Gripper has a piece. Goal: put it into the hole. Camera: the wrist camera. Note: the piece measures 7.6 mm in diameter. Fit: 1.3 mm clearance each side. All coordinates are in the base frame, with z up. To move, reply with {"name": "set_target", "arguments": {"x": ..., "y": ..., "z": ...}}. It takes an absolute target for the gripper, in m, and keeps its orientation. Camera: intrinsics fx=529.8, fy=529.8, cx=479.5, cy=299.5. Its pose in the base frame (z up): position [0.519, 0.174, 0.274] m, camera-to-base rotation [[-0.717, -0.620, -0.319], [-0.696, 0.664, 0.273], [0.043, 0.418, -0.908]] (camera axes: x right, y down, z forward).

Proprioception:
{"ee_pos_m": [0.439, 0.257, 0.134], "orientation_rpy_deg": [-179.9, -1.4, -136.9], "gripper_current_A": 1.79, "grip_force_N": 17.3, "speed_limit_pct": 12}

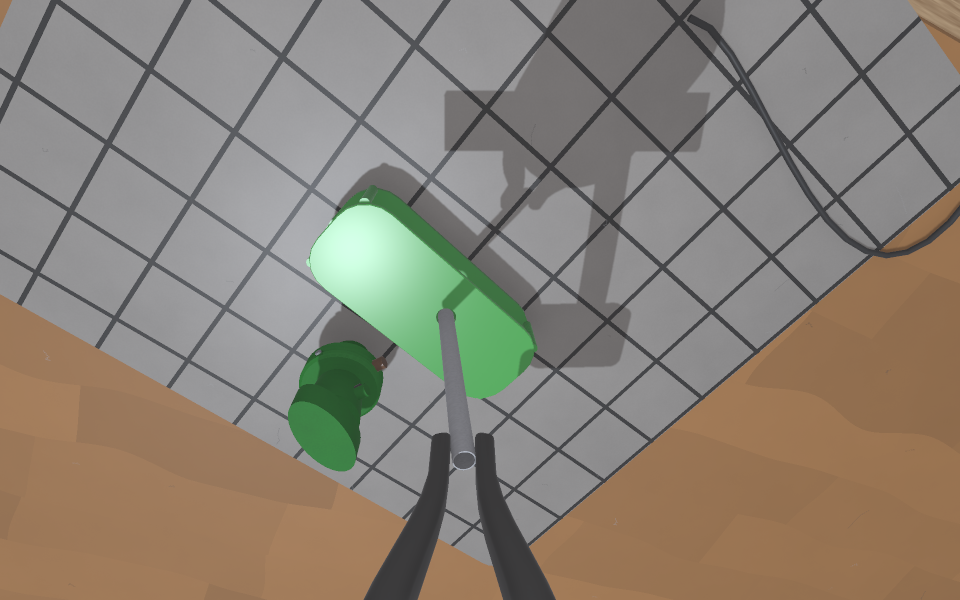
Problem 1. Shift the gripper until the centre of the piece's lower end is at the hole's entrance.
{"name": "set_target", "arguments": {"x": 0.436, "y": 0.261, "z": 0.126}}

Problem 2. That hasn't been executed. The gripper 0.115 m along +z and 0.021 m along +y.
{"name": "set_target", "arguments": {"x": 0.439, "y": 0.278, "z": 0.249}}
